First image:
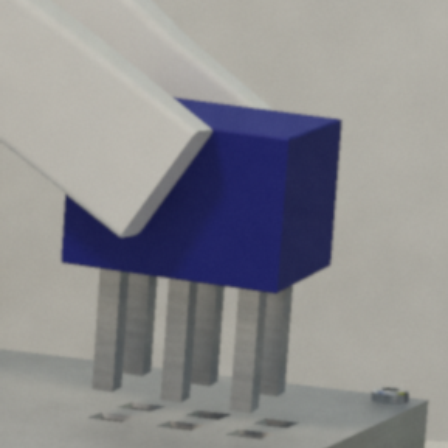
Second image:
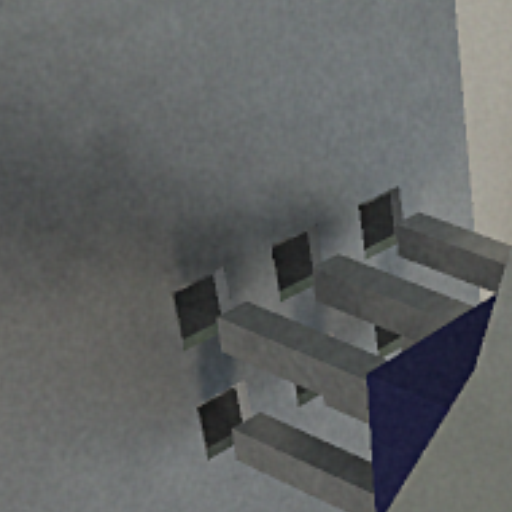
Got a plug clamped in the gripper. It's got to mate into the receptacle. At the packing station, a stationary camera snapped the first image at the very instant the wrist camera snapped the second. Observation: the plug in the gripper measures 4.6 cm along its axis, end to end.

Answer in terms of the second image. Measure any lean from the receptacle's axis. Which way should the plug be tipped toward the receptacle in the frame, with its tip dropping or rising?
dropping
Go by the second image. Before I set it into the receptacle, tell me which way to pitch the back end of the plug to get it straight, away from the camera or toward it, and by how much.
Toward the camera by 4°
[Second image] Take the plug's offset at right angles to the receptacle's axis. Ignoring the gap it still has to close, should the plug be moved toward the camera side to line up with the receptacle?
No
